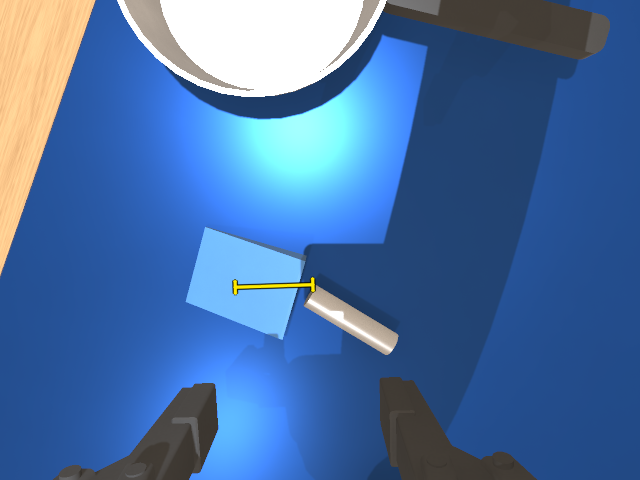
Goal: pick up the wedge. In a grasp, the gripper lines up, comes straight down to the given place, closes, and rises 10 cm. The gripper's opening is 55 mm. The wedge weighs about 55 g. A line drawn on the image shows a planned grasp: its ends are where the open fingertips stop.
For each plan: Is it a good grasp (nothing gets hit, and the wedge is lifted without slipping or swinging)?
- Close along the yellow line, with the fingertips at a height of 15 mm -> No.
